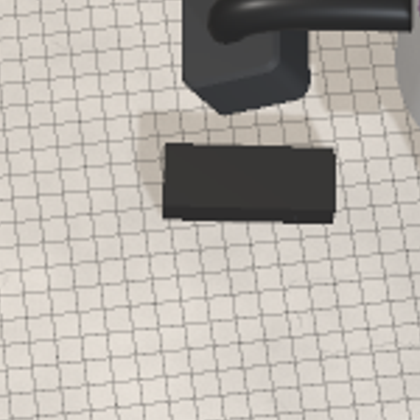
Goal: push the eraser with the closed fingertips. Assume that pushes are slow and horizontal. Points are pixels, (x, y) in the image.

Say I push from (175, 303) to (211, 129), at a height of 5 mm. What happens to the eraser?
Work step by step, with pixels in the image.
In the image, it goes mostly up.
The center of mass is at (248, 183).
The push's line passes left of the center of mass.
Pushing up, left of the center of mass, turns it clockwise.
Answer: It slides, and turns clockwise by about 60° (seen from above).
